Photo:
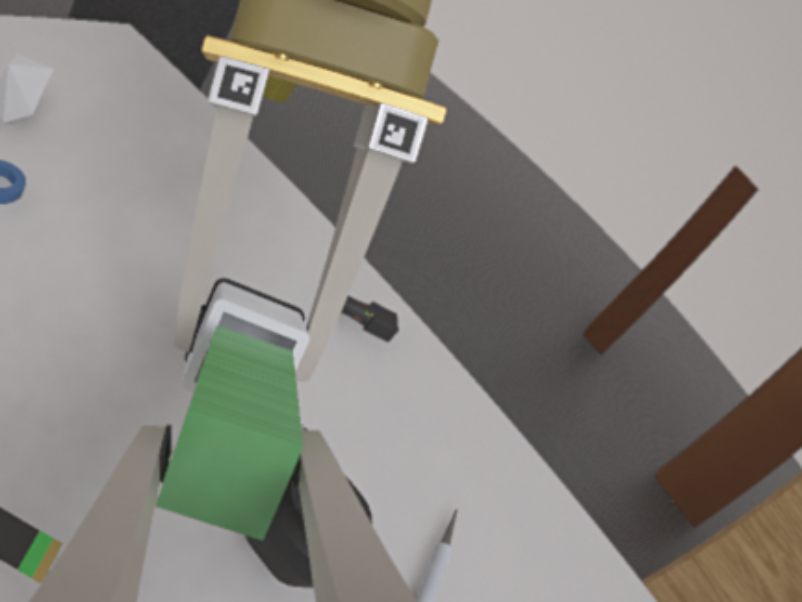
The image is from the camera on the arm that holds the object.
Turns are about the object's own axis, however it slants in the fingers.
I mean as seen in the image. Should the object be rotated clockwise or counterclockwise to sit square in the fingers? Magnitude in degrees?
counterclockwise, 17°
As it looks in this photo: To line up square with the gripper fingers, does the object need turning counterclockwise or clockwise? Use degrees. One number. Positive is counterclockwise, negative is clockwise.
17
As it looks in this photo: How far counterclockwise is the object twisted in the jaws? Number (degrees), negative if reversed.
-17
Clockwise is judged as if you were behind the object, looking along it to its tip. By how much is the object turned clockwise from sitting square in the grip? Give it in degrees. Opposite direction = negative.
17
